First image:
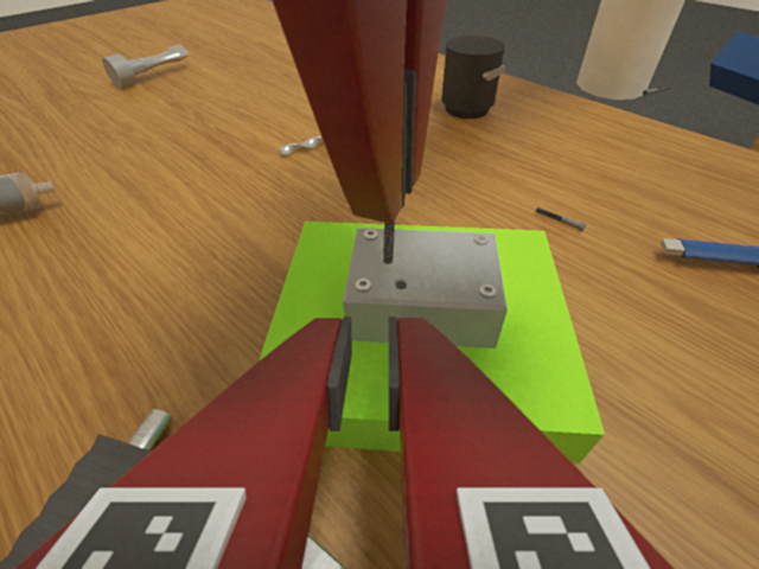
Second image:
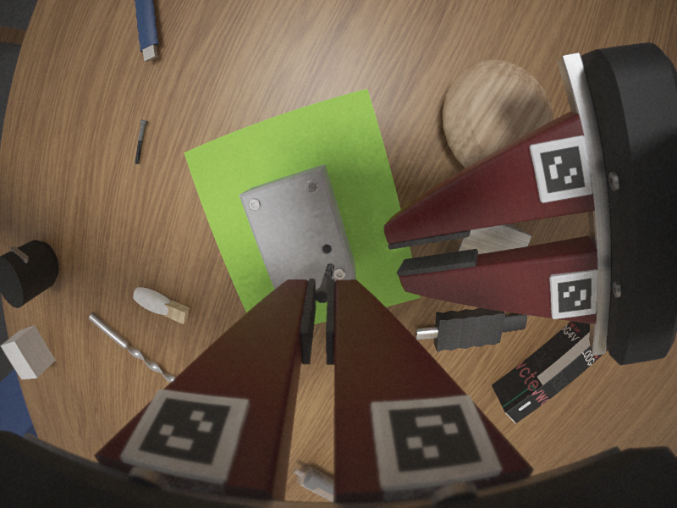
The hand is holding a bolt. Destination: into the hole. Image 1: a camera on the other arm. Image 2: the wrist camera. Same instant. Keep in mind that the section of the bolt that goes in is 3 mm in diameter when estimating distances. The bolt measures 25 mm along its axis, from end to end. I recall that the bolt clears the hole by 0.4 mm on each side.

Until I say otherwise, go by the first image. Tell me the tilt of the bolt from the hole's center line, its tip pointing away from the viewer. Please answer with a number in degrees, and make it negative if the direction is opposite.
-3
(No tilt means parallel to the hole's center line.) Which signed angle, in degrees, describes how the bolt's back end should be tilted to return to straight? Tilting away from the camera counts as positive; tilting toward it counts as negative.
-3°
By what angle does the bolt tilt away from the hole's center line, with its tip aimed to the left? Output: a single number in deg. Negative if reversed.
2
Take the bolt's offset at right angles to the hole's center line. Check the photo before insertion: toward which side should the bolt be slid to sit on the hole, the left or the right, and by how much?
The right, 3.8 mm
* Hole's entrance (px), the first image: [400, 283]
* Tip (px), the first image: [388, 261]
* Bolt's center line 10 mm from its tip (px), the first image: [389, 232]
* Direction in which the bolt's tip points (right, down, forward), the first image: [-0.03, 0.73, 0.68]
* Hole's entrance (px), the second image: [326, 249]
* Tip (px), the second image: [330, 266]
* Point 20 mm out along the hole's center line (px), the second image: [323, 268]
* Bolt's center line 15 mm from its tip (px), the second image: [325, 283]
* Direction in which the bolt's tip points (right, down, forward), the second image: [0.09, -0.33, 0.94]
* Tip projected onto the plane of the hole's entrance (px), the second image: [331, 257]
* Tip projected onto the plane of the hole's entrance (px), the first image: [388, 285]
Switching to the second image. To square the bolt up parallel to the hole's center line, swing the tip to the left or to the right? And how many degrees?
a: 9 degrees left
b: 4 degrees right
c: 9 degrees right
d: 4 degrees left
d
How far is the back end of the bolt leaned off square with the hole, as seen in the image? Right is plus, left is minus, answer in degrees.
-4°
